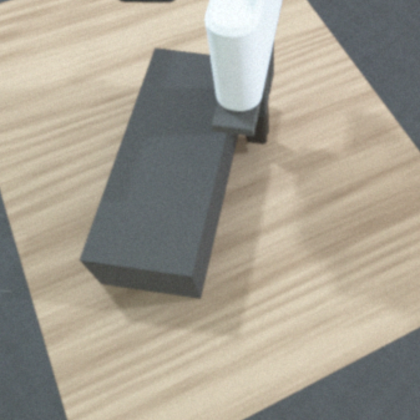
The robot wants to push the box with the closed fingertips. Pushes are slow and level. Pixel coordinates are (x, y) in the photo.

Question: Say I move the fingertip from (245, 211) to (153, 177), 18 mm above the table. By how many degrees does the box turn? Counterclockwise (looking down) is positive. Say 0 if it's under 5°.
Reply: -22
